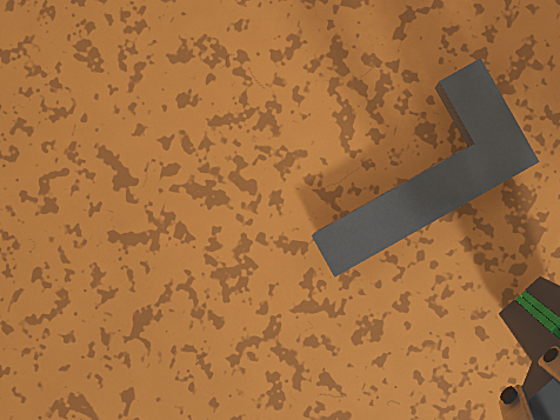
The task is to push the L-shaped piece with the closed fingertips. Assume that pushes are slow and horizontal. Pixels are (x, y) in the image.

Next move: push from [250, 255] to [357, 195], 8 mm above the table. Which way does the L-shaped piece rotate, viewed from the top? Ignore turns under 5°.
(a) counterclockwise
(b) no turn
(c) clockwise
b
